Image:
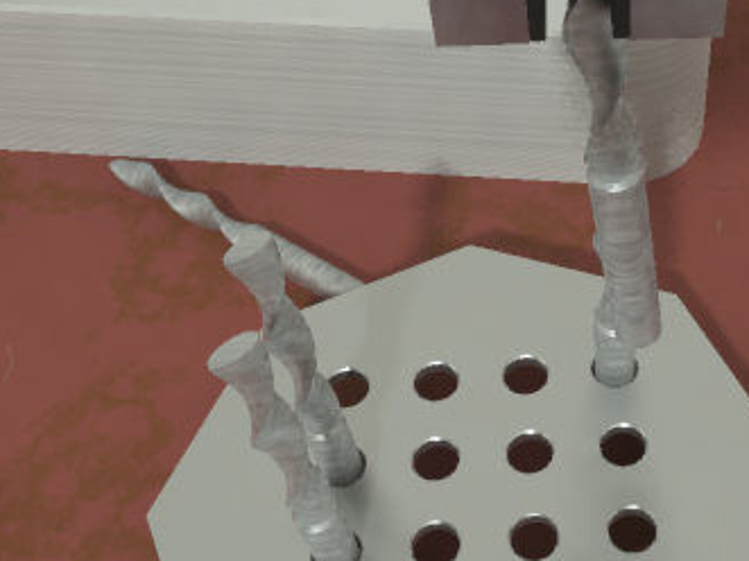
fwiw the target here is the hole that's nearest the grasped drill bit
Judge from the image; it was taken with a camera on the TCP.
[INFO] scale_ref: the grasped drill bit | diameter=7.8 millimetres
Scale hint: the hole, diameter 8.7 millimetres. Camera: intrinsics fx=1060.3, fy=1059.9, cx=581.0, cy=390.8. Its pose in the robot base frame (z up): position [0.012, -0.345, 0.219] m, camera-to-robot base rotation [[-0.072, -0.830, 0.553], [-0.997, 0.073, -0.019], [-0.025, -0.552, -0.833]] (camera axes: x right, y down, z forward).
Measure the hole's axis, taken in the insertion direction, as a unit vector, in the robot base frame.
[0.00, 0.00, -1.00]
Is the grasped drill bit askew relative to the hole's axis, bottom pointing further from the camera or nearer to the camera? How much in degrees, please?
0°
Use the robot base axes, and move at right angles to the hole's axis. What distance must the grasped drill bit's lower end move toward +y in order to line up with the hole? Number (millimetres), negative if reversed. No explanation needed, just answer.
+2.3
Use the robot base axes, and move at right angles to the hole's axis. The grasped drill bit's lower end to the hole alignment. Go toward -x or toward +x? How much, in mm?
1.0 mm -x
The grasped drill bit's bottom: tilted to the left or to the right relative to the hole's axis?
right
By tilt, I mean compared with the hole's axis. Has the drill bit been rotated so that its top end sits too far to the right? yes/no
no
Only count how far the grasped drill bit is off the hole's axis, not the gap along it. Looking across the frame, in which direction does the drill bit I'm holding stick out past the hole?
To the right.
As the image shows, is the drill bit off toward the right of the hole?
Yes
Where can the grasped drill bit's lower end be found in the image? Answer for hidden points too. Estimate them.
[638, 332]
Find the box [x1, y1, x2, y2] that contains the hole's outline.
[600, 425, 646, 464]
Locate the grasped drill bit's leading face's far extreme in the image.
[638, 317]
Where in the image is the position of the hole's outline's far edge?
[623, 425]
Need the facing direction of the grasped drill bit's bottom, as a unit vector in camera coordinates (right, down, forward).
[0.13, 0.55, 0.82]
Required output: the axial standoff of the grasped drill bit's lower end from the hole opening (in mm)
33.9
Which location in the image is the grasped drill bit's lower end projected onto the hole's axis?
[624, 337]
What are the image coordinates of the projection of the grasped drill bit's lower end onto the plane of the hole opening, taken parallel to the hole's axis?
[634, 439]
